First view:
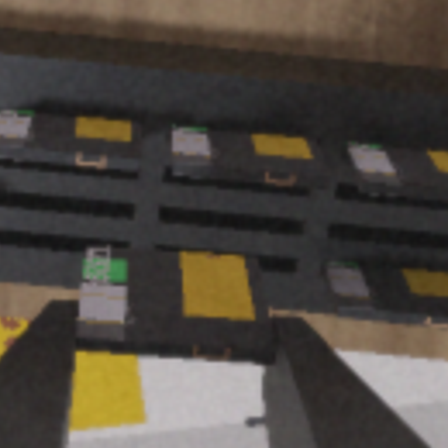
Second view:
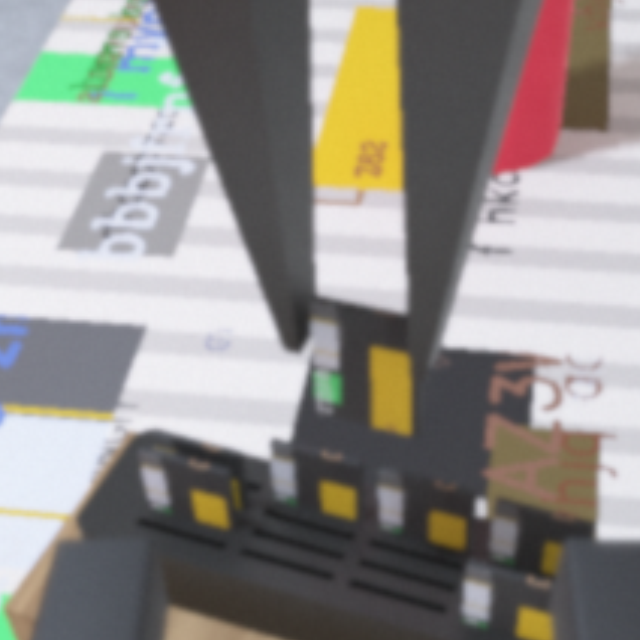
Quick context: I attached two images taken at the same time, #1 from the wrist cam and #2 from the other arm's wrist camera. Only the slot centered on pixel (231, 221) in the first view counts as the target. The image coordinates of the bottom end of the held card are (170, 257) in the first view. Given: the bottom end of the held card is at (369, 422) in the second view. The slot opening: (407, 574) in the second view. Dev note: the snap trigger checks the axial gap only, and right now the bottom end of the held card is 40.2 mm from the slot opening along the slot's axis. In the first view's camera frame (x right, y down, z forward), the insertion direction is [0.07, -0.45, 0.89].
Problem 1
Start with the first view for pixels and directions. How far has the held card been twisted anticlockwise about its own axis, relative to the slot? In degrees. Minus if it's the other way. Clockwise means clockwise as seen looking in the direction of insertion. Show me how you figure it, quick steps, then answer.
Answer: Across its leading end, its midline runs from (85, 252) to (256, 263)
Matched to the slot, that would run from (85, 249) to (255, 266)
So it's rolled about 2° anticlockwise
Answer: 2
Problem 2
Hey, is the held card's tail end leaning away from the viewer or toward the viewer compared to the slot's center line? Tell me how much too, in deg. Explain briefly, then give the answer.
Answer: Leading end at (170, 257)
30 mm back along its center line: (175, 344)
If it were straight, that would be at (175, 344)
The difference has a component of 0.0 px toward the viewer
At about 7.53 px/mm, that's 0.0 / 7.53 = 0.0 mm
Its tail end leans asin(0.0 / 30) = 0° that way
Answer: 0°
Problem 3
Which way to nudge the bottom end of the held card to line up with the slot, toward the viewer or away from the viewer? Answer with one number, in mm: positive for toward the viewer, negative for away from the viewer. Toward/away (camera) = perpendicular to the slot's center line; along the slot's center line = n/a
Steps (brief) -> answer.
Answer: The first view: leading end at (170, 257), slot at (231, 221)
The second view: leading end at (369, 422), slot at (407, 574)
Let g be the gap along the axis, d the offset away from the first view's camera, and s the offset to the right in the first view
s ≈ -9.8 mm
In the first view it looks 3.4 mm out along the axis: 0.33 g + 0.94 d + 0.06 s = 3.4
In the second view it looks 33.8 mm out along the axis: 0.64 g - 0.77 d - 0.08 s = 33.8
Solving: g = 39.9 mm, d = -9.7 mm
Answer: -9.7
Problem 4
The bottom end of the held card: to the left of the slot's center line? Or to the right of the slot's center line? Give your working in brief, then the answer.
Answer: Leading end at (170, 257), slot at (231, 221)
Gap along the axis ≈ 40.2 mm
Pushed straight in, it lands at (166, 173)
Its miss has a component of 59.0 px to the left
Scale that way ≈ 6.0 px/mm
Offset = 59.0 / 6.0 = 9.8 mm
Answer: left
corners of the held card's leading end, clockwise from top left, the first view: (86, 245), (256, 256), (255, 270), (85, 259)
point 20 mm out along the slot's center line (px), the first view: (238, 262)
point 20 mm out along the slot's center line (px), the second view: (408, 519)
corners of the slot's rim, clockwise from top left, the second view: (362, 557), (457, 584), (453, 592), (358, 565)
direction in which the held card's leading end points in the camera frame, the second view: [0.03, 0.63, 0.78]
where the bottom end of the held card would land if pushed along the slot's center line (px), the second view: (372, 540)
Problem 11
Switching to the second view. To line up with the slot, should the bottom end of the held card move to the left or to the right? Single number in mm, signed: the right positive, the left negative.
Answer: 8.6
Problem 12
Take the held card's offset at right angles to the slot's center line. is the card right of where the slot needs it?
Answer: no
